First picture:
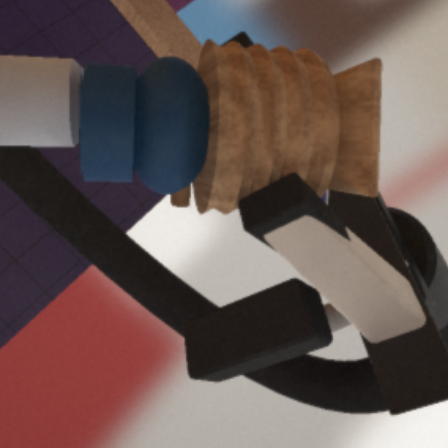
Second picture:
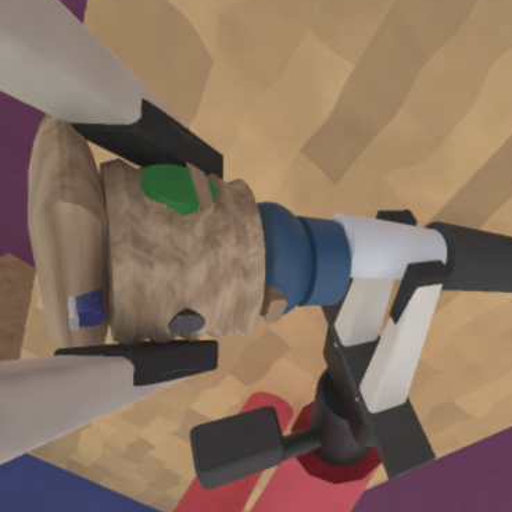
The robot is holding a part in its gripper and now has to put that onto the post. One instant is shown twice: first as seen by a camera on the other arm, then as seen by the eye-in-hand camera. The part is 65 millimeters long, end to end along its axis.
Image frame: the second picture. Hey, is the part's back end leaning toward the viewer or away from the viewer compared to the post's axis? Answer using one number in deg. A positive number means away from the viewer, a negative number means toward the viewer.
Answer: 0
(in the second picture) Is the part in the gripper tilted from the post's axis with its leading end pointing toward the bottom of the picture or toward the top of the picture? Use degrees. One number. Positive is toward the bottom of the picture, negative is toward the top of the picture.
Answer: -2
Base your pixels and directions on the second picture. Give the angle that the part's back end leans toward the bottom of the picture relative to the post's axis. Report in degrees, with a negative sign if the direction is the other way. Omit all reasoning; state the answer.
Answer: 2
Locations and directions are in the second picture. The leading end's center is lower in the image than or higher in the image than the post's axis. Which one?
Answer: Lower
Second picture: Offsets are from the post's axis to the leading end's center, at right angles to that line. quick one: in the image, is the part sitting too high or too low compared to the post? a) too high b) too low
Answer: b
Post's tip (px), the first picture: [83, 103]
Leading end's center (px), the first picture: [86, 122]
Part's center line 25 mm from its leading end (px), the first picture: [193, 127]
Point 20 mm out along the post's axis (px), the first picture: [166, 105]
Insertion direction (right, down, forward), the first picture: [-0.97, 0.00, -0.24]
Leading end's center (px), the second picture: [330, 262]
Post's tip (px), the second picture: [333, 243]
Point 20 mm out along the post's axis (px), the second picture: [269, 236]
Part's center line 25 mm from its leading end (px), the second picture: [246, 259]
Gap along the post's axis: 1.2 mm
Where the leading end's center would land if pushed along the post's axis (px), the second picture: [333, 263]
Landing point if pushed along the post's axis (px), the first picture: [81, 122]
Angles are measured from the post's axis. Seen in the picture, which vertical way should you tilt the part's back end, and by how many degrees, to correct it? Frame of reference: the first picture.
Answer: Up, 2°
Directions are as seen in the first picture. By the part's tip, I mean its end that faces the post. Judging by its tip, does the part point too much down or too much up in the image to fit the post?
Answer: up
